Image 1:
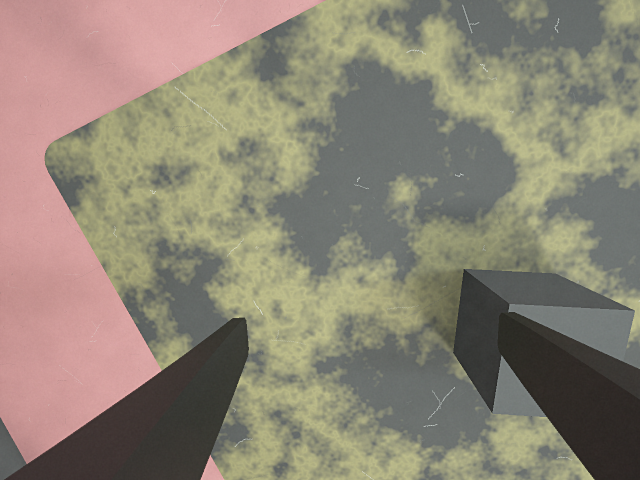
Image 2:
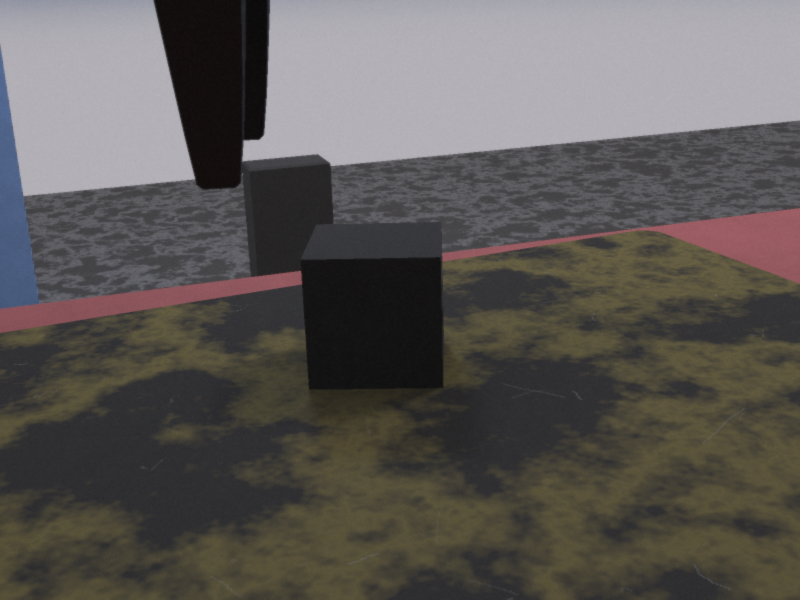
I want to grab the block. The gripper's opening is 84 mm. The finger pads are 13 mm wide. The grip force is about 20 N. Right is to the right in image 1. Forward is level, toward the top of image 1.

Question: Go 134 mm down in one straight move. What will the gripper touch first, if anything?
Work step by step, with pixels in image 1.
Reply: Path of the gripper's tip: (370, 332) to (352, 246)
Height above the table: 125 mm to -9 mm
After 126 mm, a finger hits the table at (414, 240).
Answer: The table
